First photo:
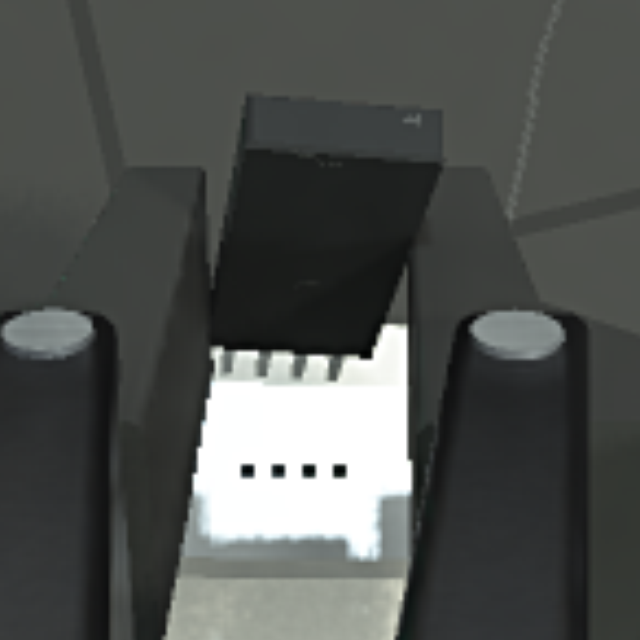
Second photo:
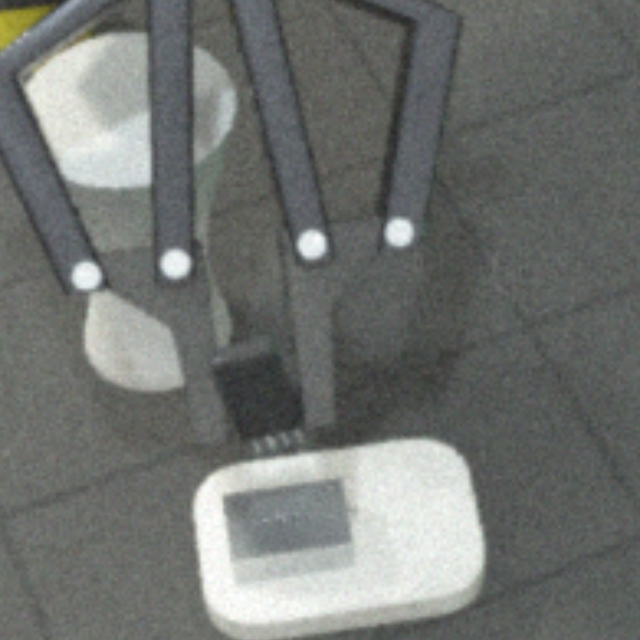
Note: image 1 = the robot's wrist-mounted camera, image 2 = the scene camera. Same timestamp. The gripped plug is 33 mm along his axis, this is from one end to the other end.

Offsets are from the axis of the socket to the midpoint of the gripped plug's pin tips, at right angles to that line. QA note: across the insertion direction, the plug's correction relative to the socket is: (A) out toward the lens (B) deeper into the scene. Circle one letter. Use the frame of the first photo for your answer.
A

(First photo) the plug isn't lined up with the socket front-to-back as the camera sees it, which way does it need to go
forward, toward the camera

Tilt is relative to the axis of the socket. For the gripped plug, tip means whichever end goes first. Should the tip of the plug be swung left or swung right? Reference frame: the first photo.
It should be swung right.

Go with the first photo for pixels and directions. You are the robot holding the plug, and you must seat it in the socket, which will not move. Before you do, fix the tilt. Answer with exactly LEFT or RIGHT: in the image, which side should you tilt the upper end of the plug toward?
LEFT

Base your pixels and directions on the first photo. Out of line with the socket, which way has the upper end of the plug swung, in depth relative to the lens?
Away from the lens

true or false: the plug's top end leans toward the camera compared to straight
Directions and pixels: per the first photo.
false
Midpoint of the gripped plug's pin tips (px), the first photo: (278, 372)
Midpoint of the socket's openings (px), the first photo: (293, 470)
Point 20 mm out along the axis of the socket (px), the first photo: (281, 396)
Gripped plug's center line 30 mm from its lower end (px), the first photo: (339, 151)
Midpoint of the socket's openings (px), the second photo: (286, 518)
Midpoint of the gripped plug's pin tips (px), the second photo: (280, 445)
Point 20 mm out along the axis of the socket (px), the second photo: (280, 452)
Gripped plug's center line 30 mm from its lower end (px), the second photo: (243, 358)
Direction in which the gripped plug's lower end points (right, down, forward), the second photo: [0.15, 0.60, 0.78]
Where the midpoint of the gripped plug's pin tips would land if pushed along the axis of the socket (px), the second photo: (287, 522)
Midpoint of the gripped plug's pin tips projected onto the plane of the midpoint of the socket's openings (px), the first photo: (293, 460)

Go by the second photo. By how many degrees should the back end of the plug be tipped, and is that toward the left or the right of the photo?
9°, toward the right.

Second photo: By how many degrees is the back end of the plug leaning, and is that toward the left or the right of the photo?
9°, toward the left.
